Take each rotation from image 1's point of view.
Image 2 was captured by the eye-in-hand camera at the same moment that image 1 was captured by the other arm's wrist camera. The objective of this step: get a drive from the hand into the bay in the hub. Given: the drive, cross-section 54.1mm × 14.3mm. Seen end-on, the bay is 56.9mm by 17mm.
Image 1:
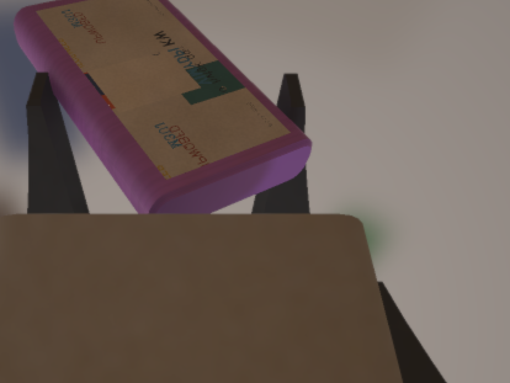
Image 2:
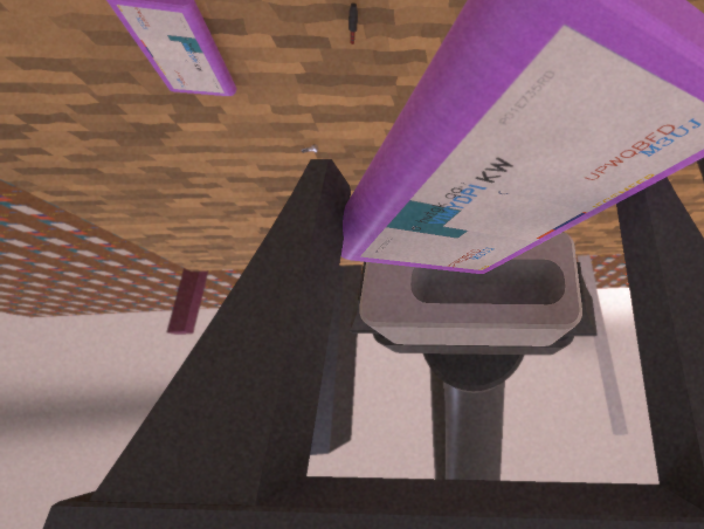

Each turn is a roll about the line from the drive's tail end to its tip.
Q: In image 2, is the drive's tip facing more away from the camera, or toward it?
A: Away

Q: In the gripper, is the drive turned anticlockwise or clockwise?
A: Clockwise

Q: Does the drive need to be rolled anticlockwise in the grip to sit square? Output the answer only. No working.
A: Yes

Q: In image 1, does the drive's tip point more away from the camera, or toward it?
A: Toward
